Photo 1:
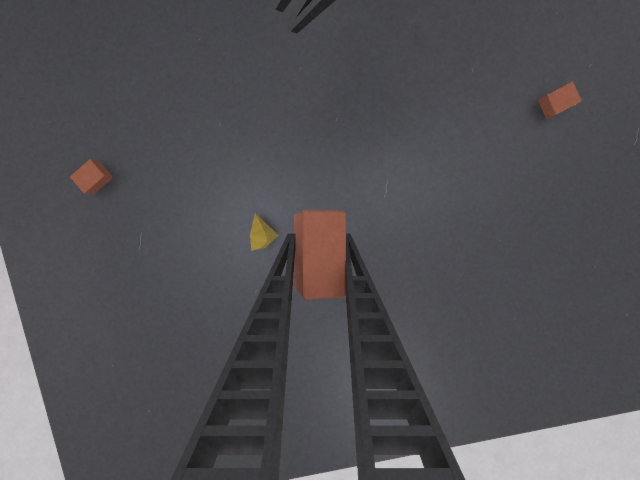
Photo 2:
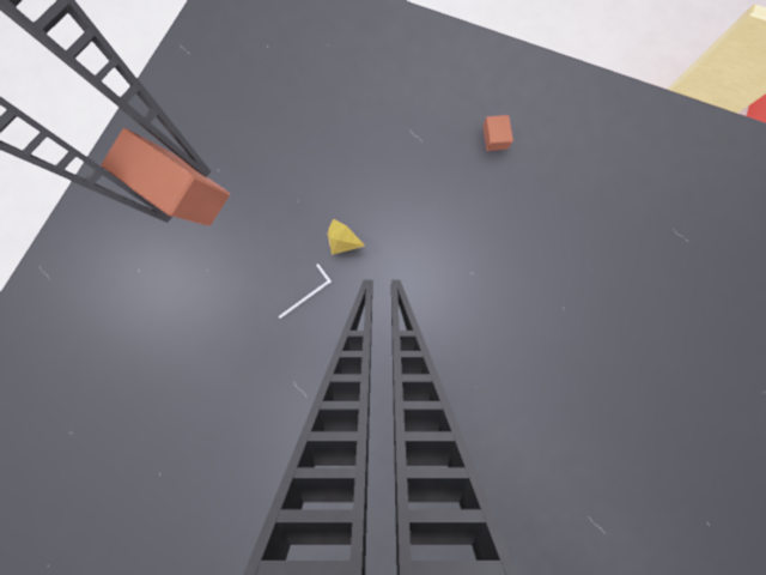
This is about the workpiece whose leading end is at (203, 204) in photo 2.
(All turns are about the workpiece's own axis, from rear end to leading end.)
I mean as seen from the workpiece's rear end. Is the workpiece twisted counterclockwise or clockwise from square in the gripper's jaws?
clockwise
